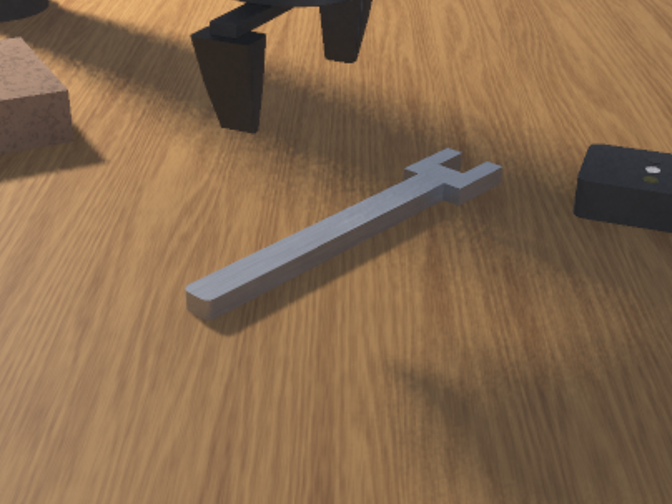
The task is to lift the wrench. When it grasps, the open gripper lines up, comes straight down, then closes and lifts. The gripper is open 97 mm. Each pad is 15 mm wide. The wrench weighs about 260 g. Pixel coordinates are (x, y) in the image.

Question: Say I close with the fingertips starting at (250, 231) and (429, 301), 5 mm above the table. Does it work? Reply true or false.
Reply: true
